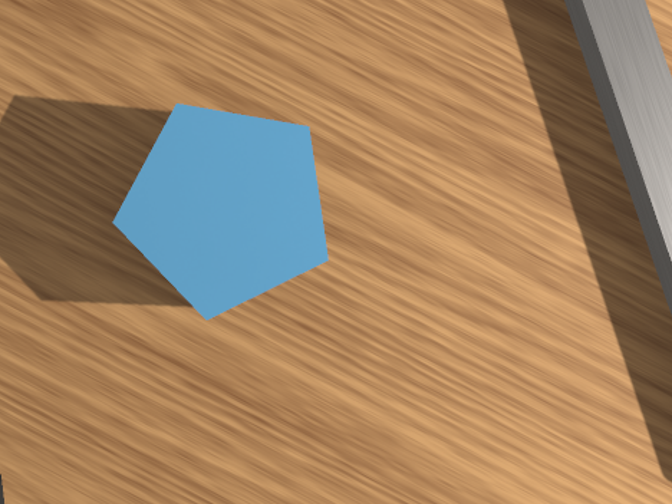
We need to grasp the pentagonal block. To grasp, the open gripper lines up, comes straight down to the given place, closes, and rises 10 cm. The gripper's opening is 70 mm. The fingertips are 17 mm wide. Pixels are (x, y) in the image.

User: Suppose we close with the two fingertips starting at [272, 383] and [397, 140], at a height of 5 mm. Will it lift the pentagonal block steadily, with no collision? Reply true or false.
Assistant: false
